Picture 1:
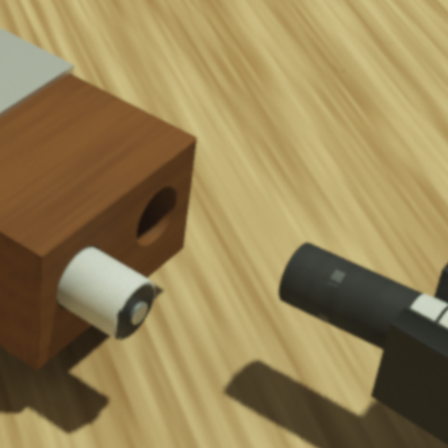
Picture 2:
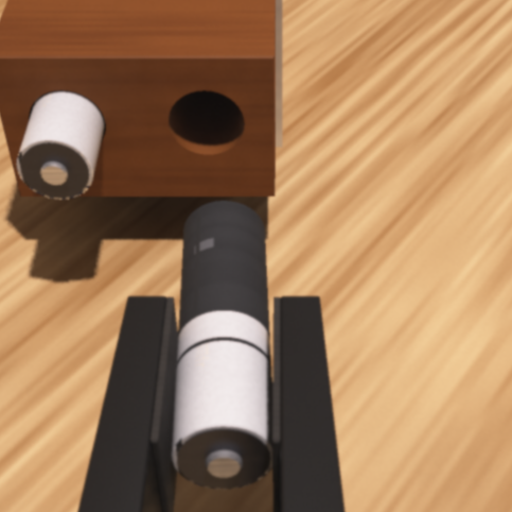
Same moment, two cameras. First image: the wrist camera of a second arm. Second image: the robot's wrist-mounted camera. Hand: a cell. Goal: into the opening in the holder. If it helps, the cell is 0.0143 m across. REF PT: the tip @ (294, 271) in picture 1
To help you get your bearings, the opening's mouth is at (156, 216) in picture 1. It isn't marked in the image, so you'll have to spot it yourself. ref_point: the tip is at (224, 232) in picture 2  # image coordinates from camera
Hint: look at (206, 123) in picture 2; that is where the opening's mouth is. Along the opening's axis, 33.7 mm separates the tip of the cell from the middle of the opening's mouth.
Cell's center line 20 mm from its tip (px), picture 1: (377, 309)
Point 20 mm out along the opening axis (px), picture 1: (228, 256)
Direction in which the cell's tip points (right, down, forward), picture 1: [-0.77, -0.37, 0.51]
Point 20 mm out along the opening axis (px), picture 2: (200, 186)
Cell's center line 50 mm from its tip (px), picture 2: (223, 460)
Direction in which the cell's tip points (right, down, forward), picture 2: [-0.04, -0.69, 0.73]
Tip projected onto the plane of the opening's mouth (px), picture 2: (231, 120)
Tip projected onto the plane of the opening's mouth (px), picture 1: (170, 203)
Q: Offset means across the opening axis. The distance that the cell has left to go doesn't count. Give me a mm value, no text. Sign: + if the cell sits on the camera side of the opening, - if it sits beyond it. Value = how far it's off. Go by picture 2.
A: 1
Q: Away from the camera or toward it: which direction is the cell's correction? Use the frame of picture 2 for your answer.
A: Away from the camera.
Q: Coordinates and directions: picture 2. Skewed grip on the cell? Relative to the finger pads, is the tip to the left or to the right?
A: Left
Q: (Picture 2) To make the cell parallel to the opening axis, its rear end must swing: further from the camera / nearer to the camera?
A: Further
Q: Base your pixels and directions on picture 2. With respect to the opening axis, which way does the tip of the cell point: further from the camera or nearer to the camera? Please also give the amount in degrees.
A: Further, 3°
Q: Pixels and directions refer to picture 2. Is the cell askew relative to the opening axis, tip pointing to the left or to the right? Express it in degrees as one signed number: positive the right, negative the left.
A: -2
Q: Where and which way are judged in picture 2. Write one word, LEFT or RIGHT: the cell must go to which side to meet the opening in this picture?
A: LEFT
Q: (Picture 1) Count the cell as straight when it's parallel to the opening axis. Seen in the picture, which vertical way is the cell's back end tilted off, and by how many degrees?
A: Up, 4°
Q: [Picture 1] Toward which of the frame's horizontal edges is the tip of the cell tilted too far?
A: Toward the bottom edge
